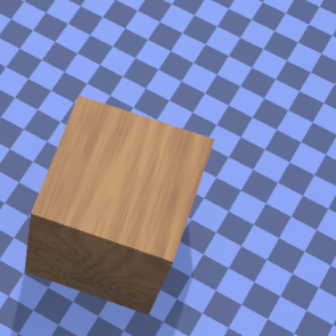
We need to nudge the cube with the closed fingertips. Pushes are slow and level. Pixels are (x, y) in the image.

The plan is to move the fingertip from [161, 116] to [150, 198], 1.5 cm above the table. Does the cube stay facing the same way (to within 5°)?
No.

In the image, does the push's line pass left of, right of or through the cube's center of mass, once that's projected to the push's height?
Right of it

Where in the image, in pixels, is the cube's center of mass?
[114, 208]

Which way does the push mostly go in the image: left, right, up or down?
down
